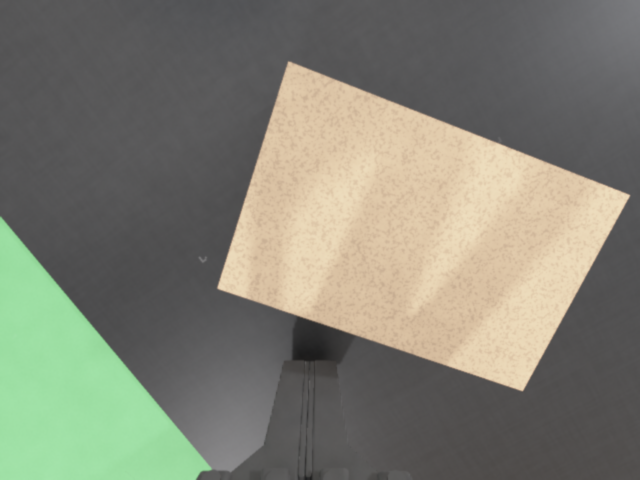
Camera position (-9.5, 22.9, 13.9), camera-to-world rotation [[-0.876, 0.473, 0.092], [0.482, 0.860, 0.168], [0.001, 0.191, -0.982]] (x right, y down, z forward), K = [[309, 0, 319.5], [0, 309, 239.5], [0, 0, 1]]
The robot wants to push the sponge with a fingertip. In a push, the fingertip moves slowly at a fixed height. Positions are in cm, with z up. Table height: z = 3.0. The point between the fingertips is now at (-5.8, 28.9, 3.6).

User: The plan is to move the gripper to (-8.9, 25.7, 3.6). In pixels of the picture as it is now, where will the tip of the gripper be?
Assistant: (343, 263)

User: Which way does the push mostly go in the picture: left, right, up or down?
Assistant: up

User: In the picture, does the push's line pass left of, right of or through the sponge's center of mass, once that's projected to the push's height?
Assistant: Left of it

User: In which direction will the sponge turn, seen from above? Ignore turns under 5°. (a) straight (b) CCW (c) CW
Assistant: c

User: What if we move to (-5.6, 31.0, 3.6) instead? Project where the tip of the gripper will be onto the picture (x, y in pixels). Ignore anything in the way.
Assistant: (333, 419)

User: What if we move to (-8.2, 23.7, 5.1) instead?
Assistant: (292, 228)
